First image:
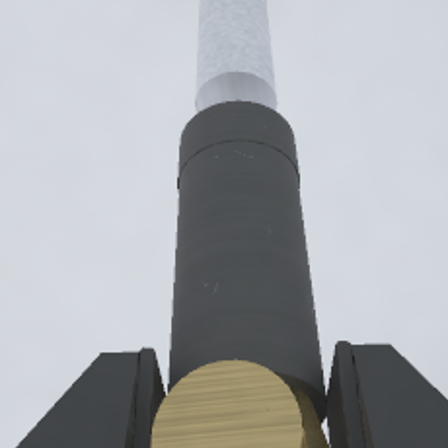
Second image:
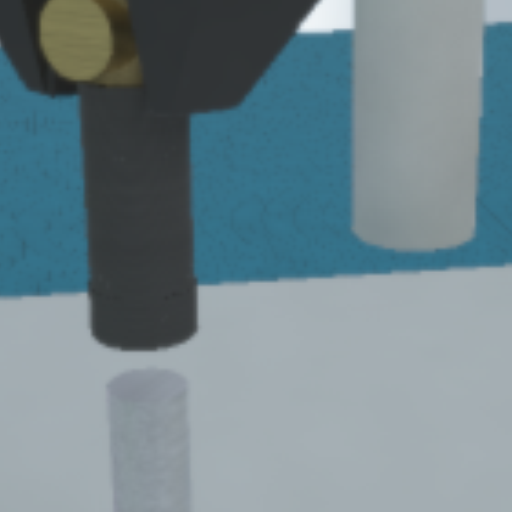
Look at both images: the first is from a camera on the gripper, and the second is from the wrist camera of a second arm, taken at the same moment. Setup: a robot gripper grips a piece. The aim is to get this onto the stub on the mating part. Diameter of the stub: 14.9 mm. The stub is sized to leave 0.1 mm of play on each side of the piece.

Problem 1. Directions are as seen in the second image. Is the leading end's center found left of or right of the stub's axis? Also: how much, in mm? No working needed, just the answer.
0.1 mm left
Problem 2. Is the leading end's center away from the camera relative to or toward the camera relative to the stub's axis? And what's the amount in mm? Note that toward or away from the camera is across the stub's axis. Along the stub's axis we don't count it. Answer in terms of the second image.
0.1 mm toward
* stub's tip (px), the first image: [236, 104]
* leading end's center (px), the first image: [237, 144]
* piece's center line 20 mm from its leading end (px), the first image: [240, 236]
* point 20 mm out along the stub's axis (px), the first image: [238, 183]
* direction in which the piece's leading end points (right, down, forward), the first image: [-0.02, -0.62, 0.79]
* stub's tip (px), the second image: [147, 384]
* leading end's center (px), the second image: [144, 330]
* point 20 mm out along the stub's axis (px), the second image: [143, 283]
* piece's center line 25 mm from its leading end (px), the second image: [138, 198]
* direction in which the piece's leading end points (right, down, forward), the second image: [0.02, 0.93, 0.36]
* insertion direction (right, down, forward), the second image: [0.02, 0.93, 0.36]
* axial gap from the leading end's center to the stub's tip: 10.9 mm
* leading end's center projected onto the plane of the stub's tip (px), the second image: [147, 385]
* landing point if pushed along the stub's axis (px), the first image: [236, 104]
